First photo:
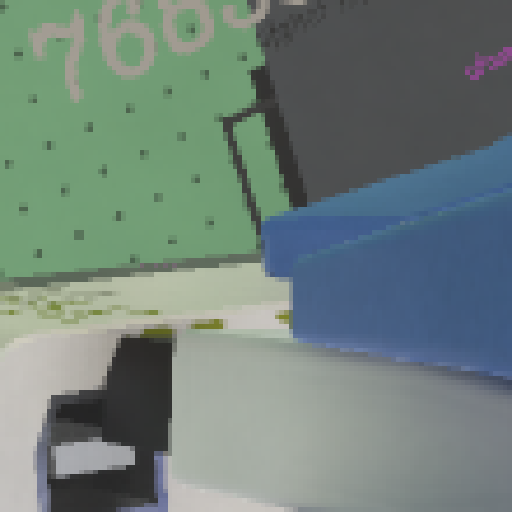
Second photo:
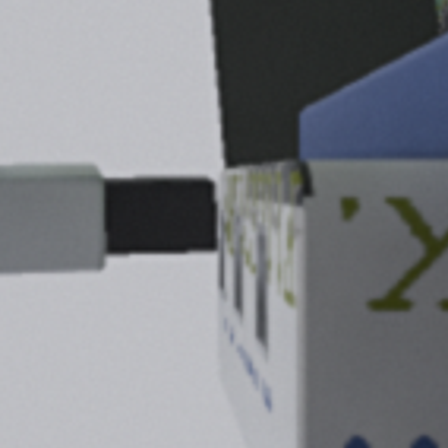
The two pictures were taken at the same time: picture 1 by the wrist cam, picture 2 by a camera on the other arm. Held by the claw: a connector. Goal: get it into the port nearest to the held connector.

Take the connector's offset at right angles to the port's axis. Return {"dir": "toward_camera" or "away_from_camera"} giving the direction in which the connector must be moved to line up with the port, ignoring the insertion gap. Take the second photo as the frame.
{"dir": "away_from_camera"}

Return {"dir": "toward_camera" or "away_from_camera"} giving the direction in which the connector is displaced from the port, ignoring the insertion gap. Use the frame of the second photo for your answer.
{"dir": "toward_camera"}

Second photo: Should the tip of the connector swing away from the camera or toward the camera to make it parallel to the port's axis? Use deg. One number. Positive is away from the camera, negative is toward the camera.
-5

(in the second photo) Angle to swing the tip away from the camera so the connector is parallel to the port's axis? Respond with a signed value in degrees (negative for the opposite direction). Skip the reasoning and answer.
-5

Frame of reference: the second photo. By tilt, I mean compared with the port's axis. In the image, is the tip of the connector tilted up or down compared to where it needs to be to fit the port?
up

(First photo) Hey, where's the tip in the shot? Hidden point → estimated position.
(149, 387)

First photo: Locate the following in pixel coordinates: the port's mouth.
(100, 456)

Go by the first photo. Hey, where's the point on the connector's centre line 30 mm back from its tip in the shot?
(446, 435)

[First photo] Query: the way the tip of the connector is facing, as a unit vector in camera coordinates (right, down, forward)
[-0.54, -0.02, 0.84]

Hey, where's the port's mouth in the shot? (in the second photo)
(222, 253)

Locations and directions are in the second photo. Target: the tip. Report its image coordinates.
(212, 212)

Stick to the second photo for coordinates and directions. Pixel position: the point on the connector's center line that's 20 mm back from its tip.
(25, 217)

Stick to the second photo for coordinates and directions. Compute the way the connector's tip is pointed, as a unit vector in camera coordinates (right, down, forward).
[0.99, -0.02, 0.11]

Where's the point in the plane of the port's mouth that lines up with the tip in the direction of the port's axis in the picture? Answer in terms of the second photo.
(224, 212)

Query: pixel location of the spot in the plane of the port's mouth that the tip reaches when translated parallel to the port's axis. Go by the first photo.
(140, 385)

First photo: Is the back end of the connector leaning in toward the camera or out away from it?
away

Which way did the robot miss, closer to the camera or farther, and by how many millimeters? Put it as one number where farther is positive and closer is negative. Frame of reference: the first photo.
+2.2 mm

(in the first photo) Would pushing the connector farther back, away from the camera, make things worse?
Yes
